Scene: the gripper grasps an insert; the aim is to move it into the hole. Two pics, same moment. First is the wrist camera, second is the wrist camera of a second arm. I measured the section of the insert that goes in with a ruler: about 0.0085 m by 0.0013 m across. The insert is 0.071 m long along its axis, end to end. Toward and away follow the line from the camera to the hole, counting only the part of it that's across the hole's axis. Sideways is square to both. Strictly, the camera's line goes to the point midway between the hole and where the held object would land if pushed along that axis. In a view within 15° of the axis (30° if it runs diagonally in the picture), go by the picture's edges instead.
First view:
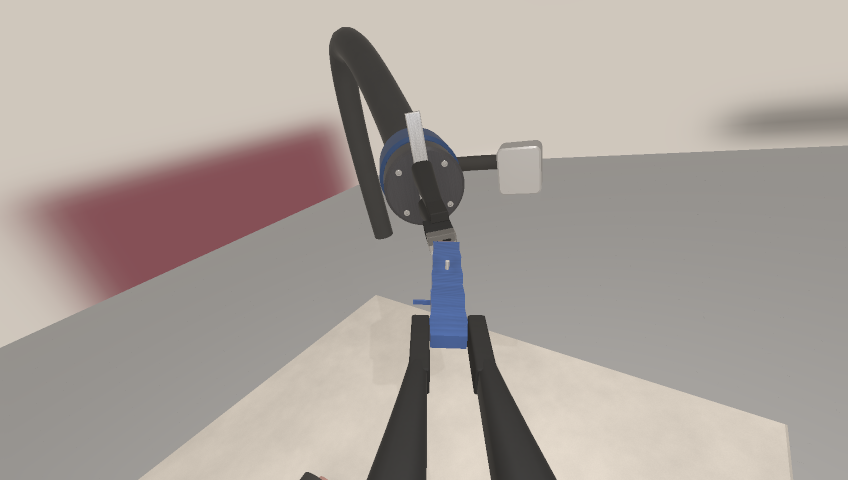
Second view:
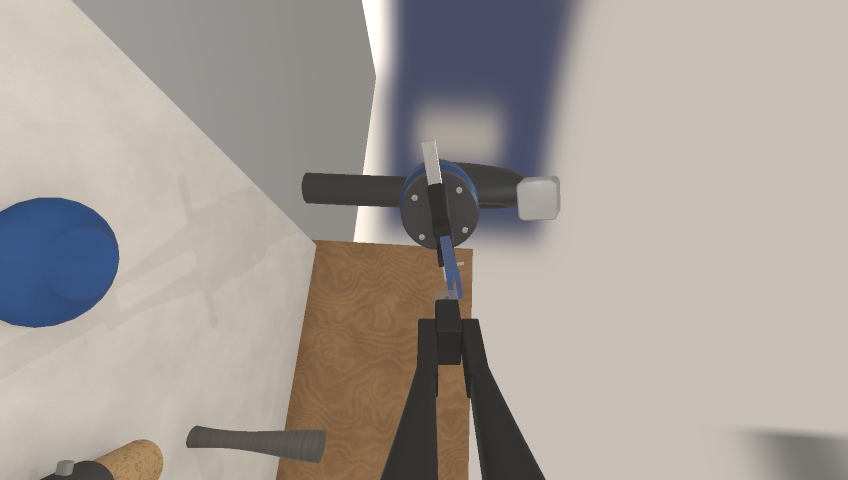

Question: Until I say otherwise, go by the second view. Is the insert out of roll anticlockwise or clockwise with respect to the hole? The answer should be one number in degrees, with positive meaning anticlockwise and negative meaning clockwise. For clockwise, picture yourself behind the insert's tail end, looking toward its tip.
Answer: -10
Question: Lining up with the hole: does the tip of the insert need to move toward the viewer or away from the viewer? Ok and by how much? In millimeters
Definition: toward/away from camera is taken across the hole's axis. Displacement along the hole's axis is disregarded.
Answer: 0.2 mm away
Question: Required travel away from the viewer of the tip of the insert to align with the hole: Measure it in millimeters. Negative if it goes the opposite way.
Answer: 0.2
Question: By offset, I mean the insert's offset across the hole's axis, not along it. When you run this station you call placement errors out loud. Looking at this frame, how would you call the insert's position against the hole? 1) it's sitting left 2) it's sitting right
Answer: 2
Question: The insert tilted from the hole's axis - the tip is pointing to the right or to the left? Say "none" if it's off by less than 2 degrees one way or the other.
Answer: none
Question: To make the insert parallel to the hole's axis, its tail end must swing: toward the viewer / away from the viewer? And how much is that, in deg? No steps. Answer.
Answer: 10 degrees toward
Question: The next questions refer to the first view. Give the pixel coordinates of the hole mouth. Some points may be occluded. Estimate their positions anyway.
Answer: [442, 242]
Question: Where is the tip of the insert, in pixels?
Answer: [446, 241]
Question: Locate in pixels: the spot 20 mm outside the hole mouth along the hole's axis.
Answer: [449, 259]
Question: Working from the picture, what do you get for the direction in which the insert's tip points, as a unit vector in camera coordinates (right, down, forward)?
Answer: [0.04, -0.47, 0.88]
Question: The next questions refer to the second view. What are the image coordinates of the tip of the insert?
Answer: [455, 290]
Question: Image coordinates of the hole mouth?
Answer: [445, 305]
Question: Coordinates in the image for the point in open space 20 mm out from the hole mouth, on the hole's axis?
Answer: [443, 278]
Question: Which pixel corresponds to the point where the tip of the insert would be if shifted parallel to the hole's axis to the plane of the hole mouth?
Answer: [457, 304]
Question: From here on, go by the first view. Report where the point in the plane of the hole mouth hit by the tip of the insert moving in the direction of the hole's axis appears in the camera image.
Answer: [442, 234]
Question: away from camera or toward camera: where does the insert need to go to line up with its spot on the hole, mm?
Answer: away from camera, 4.5 mm
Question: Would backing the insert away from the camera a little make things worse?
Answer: No
